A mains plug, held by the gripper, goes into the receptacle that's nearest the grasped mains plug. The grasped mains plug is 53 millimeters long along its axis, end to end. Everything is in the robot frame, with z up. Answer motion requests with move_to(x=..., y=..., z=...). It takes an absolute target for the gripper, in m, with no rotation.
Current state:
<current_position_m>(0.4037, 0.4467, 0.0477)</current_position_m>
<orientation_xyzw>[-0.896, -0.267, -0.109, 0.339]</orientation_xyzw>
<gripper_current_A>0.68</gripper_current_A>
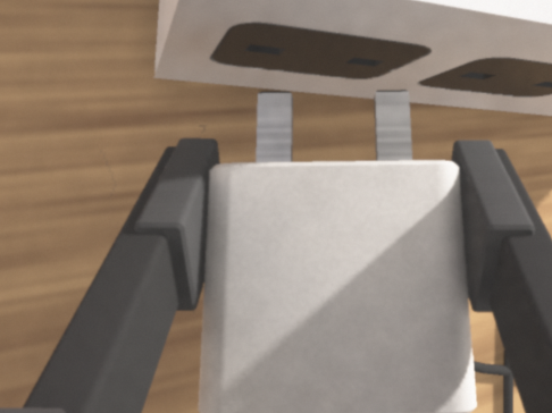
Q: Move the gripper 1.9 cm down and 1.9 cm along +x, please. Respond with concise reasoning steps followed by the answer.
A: Now at (0.4037, 0.4467, 0.0477)
Move by (0.0190, 0.0000, -0.0190)
x: 0.4037 + 0.0190 = 0.4227
y: 0.4467 + 0.0000 = 0.4467
z: 0.0477 - 0.0190 = 0.0287
=> move_to(x=0.4227, y=0.4467, z=0.0287)

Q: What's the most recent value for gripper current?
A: 0.68 A
